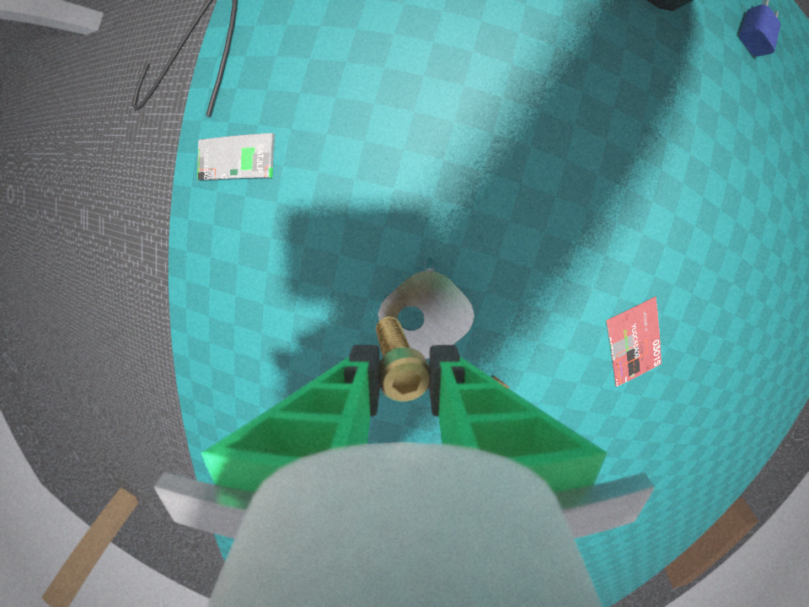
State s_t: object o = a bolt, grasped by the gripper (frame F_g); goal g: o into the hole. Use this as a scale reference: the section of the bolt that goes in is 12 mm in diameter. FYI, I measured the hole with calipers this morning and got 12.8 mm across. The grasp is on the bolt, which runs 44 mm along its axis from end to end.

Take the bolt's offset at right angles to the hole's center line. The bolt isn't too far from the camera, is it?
Yes, it is.
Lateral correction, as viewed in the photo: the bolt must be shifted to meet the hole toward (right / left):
Right
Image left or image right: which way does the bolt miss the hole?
Image left
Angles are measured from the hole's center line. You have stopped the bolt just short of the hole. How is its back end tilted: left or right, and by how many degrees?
Right, 15°
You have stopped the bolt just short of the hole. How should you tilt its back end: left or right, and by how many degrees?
Left, 15°
